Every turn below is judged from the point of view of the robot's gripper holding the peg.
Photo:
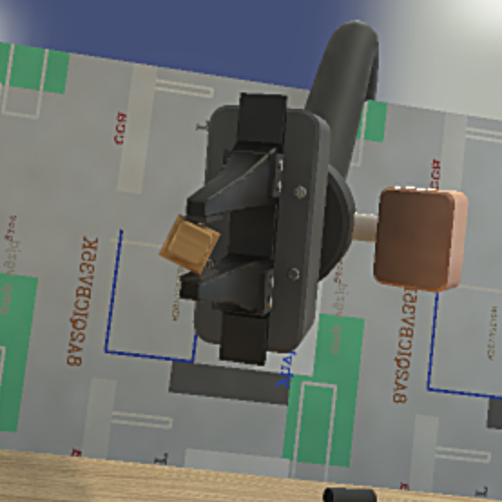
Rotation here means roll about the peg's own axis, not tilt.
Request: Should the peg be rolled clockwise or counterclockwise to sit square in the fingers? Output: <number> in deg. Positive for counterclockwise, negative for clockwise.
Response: -22
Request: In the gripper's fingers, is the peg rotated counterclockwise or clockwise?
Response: counterclockwise
